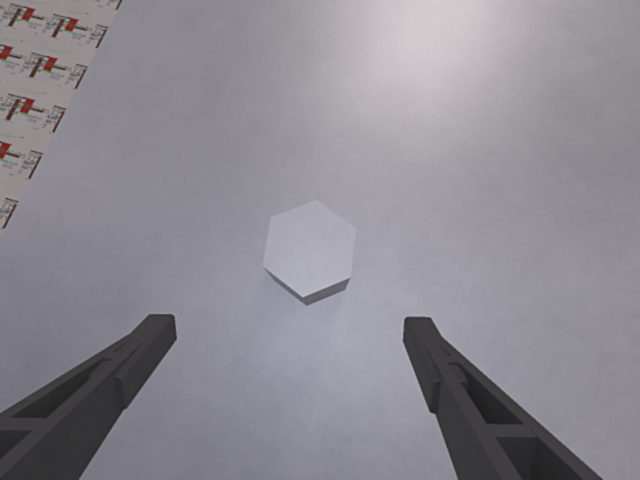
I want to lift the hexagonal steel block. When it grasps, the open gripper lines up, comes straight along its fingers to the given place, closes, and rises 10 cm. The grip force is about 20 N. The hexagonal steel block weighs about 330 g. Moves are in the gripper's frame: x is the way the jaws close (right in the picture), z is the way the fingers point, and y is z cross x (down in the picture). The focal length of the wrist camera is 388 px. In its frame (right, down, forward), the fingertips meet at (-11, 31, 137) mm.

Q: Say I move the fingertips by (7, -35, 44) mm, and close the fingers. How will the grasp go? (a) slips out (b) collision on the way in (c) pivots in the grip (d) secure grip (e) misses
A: a
